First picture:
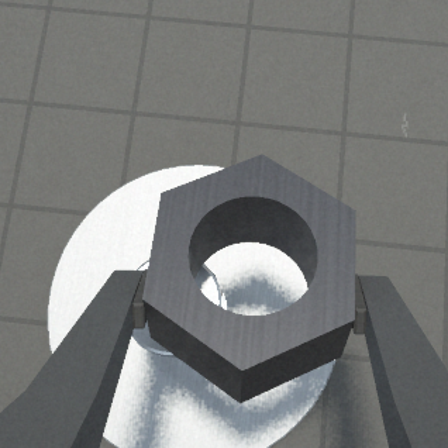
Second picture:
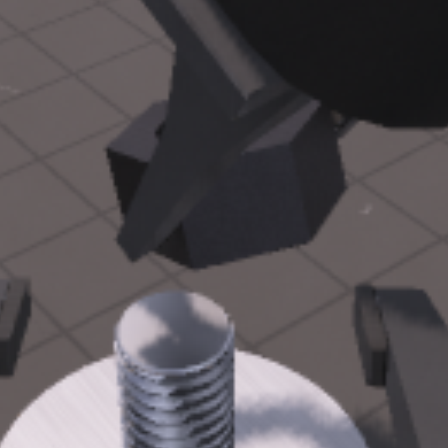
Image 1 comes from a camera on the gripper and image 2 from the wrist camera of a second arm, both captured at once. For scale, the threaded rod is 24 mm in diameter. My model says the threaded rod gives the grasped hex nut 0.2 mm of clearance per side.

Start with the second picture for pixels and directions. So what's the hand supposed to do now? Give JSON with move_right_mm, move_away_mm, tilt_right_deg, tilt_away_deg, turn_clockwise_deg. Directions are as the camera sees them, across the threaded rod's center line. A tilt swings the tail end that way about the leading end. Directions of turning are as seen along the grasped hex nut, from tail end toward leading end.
{"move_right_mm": -13.2, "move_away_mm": -12.4, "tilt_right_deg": 11, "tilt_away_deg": -14, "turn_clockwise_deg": 0}
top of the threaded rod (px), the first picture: (171, 302)
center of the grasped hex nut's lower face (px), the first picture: (250, 295)
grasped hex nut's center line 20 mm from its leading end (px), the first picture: (253, 254)
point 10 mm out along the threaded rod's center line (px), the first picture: (167, 299)
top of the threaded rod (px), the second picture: (173, 328)
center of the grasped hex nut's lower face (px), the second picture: (238, 216)
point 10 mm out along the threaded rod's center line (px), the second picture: (172, 289)
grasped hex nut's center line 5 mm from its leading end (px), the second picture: (233, 193)
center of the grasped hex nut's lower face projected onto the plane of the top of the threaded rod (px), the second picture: (238, 284)
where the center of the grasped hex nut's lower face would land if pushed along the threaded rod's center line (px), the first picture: (250, 302)
